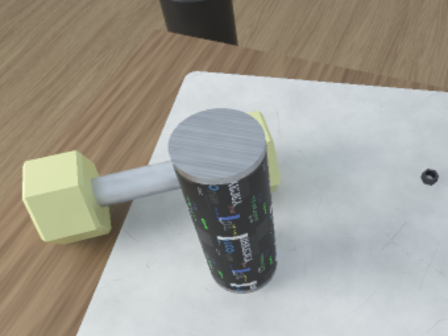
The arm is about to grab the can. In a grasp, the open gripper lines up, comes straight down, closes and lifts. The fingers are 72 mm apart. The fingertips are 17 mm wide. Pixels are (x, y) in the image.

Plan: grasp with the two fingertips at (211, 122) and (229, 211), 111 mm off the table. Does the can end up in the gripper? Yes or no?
Yes
